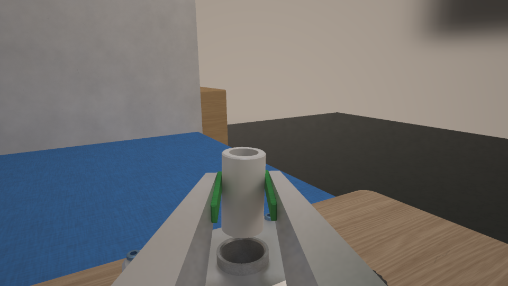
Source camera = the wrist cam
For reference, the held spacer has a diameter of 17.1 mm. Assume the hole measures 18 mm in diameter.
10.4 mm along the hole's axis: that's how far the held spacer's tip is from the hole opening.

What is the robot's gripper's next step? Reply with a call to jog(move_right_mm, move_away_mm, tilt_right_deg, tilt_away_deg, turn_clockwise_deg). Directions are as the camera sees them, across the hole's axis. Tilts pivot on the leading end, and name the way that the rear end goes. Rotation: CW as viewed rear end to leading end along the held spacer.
jog(-0.2, 0.1, -2, 0, 0)
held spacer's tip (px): (242, 227)
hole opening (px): (242, 249)
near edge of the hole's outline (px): (243, 262)
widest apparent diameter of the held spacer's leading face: 42 px
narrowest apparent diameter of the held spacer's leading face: 20 px
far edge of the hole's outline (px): (242, 238)
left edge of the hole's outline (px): (221, 250)
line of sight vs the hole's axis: 58°
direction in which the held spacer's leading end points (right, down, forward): [-0.03, 0.97, 0.23]
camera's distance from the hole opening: 13.9 cm
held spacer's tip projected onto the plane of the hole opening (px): (243, 249)
